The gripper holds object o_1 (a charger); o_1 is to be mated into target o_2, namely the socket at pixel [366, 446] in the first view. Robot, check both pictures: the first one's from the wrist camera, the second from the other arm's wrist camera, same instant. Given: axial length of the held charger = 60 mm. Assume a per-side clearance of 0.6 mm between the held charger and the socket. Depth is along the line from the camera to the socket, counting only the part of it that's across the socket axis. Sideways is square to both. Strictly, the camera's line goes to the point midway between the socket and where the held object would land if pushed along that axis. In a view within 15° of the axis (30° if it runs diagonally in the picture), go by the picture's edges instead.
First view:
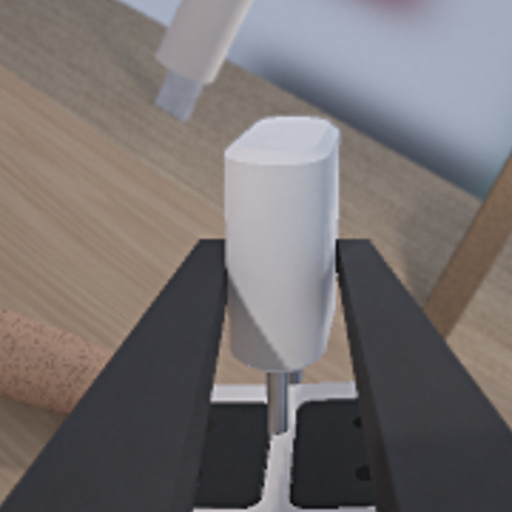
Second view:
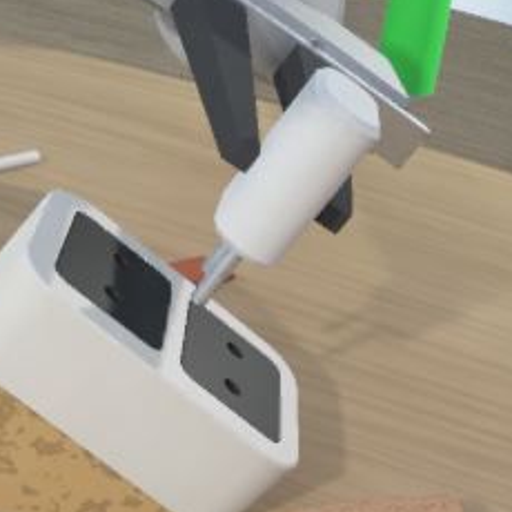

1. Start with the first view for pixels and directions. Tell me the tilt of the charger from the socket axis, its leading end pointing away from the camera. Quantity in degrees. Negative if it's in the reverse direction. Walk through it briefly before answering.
If it were straight, the charger would be seen about 56° from end-on
It's seen about 56° from end-on
Its rear end leans 56 - 56 = 0°
Answer: 0

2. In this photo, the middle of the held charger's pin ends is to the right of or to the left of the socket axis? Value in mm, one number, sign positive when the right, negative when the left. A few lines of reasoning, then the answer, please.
Leading end at (285, 404), socket at (366, 446)
Gap along the axis ≈ 12.1 mm
Pushed straight in, it lands at (290, 448)
Its miss has a component of 76.3 px to the left
Scale that way ≈ 4.53 px/mm
Offset = 76.3 / 4.53 = 16.8 mm
Answer: -16.8

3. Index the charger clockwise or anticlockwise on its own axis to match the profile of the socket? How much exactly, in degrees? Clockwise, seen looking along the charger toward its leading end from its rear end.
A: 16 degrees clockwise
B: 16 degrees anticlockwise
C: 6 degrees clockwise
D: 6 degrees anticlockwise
D

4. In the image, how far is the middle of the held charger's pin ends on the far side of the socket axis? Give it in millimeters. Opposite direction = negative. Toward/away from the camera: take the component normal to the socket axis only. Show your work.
The first view: leading end at (285, 404), socket at (366, 446)
The second view: leading end at (202, 286), socket at (117, 277)
Let g be the gap along the axis, d the offset away from the first view's camera, and s the offset to the right in the first view
s ≈ -16.9 mm
In the first view it looks 9.7 mm out along the axis: 0.79 g + 0.61 d + 0.04 s = 9.7
In the second view it looks 12.3 mm out along the axis: 0.92 g - 0.38 d - 0.1 s = 12.3
Solving: g = 12.1 mm, d = 1.4 mm
Answer: +1.4

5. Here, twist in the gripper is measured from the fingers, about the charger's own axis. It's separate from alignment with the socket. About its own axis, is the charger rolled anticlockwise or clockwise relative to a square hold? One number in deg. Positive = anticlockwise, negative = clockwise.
-10
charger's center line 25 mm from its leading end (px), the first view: (285, 302)
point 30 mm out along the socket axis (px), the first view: (361, 330)
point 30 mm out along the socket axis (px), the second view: (196, 191)
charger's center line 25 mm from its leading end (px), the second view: (263, 210)
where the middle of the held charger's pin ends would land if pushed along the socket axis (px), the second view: (170, 319)
